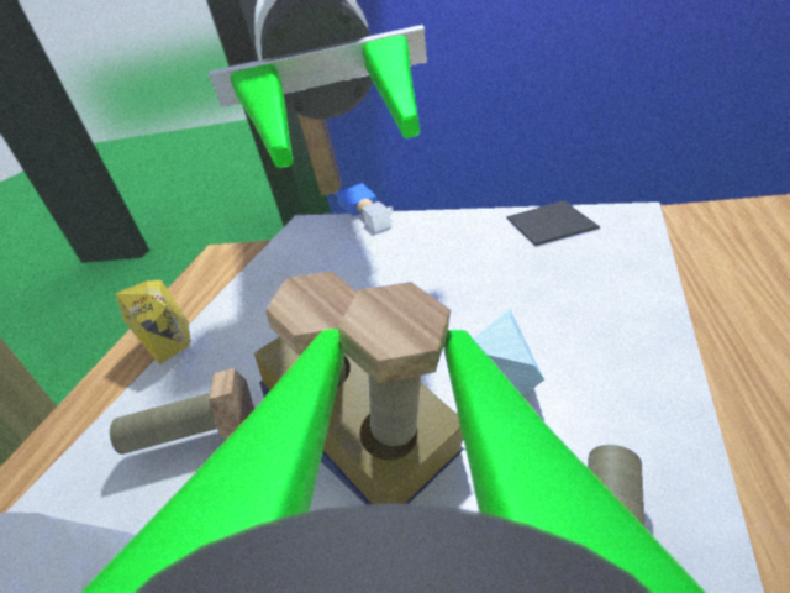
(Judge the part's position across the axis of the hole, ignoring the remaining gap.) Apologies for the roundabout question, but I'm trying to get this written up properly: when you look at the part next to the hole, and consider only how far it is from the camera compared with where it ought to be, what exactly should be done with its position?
Move it closer to the camera

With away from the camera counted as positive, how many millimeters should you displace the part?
-1 mm

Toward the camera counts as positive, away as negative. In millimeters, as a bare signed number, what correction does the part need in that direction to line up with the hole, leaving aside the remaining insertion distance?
1

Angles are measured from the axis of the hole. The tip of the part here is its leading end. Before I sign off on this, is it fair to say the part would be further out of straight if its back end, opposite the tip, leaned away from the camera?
Yes

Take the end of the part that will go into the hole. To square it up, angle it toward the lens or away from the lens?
Away from the lens

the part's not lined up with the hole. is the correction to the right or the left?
to the left

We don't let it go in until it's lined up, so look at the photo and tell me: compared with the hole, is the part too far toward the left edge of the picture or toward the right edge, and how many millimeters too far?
Toward the right edge, 2 mm
